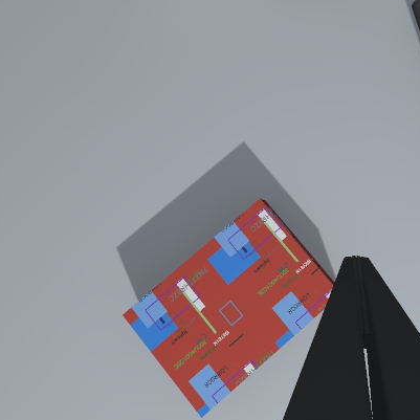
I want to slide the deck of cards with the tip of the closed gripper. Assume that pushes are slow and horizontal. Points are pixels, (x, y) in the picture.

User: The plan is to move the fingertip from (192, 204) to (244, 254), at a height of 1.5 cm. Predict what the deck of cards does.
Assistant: It slides, and turns clockwise by about 20° (seen from above).
